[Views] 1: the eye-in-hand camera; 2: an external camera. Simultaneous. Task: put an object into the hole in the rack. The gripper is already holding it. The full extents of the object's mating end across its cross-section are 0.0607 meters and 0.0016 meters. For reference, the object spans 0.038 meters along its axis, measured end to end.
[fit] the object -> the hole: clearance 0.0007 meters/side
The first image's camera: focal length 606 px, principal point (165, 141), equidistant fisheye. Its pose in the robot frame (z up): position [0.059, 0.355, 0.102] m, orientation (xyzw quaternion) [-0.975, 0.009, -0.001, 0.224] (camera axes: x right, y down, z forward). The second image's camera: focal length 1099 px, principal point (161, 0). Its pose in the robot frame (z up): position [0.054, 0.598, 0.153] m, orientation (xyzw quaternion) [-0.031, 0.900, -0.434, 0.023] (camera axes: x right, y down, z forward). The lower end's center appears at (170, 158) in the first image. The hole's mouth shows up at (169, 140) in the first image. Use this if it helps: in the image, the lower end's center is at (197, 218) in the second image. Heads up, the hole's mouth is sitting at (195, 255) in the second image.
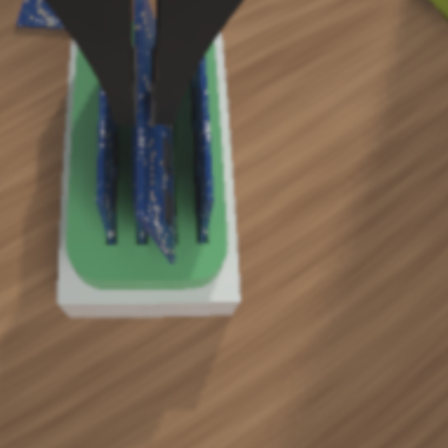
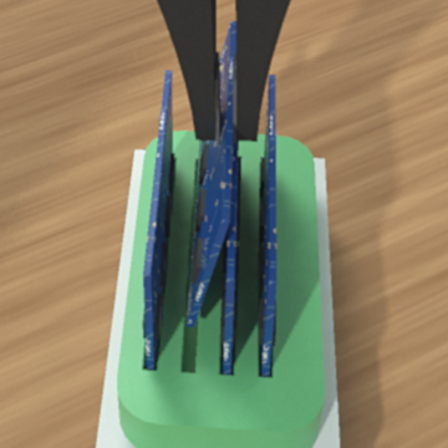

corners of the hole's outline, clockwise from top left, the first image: (162, 52), (172, 52), (177, 243), (166, 243)
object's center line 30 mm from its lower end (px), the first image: (147, 105)
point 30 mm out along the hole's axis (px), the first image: (170, 87)
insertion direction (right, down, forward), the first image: [0.00, 0.44, 0.90]
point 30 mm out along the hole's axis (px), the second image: (196, 168)
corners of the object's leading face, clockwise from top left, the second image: (200, 129), (206, 130), (193, 324), (186, 322)
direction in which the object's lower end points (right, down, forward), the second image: [-0.17, 0.75, 0.64]
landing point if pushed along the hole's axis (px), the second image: (197, 230)
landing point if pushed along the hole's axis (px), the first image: (170, 164)

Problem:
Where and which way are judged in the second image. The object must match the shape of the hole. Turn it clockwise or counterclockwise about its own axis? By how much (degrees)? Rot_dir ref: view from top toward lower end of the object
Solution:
0 deg

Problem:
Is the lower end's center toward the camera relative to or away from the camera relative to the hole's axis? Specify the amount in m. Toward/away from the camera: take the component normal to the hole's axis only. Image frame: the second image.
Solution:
away, 0.0076 m

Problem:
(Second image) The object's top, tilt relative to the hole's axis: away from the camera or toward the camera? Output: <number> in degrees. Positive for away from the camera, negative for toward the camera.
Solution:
-1

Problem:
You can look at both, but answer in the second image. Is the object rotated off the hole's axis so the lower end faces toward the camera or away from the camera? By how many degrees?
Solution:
away, 1 deg

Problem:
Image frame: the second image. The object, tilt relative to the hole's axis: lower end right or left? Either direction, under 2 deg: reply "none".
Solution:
left

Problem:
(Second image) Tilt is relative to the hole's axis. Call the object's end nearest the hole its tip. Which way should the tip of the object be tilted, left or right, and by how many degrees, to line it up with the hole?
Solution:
Right, 11 degrees
